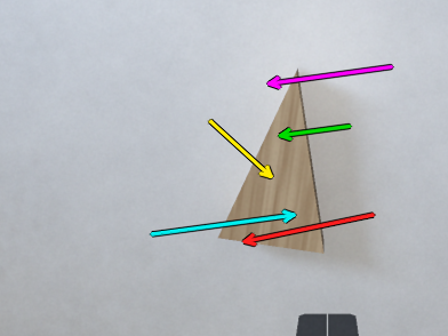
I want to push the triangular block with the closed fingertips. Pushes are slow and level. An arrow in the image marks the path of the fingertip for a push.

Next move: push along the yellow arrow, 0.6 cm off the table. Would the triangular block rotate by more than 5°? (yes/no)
no
